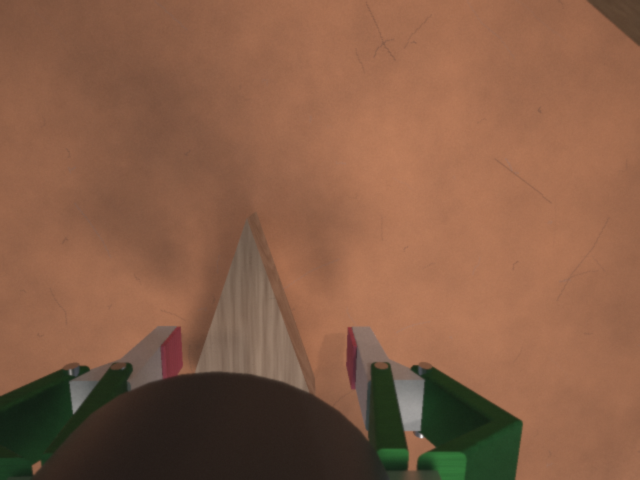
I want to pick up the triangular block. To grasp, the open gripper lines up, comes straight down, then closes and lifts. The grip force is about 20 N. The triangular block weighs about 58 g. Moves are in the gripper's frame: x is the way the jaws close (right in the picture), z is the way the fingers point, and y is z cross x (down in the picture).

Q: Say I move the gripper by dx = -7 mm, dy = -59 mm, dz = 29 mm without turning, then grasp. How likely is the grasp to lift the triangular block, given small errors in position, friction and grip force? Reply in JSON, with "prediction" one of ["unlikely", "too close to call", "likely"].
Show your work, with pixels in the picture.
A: Open fingertips: (181, 206) and (330, 208)
Their height above the table: 11 mm
Way in: clear.
The fingers overlap it by 20 mm from their tips.
Width at the pads: 3 mm
Once gripped, the pads press on it about 20° from head-on.
Weight: about 58 g
Center of mass: (253, 337), 60 mm horizontally from the middle of where it's gripped
The pads can hold that.
Answer: {"prediction": "likely"}

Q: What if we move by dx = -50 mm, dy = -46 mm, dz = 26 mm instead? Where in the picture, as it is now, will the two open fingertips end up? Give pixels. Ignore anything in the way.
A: (92, 231) and (243, 234)

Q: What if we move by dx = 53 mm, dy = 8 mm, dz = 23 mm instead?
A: (301, 340) and (441, 340)

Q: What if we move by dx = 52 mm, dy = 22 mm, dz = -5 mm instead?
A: (299, 398) and (460, 397)

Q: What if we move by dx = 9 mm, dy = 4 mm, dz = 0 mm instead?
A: (204, 354) and (366, 354)

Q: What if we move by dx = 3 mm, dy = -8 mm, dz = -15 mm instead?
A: (177, 345) and (359, 345)

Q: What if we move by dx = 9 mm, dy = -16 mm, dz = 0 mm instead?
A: (201, 311) and (368, 312)

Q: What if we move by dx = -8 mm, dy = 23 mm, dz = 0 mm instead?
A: (165, 393) and (326, 393)
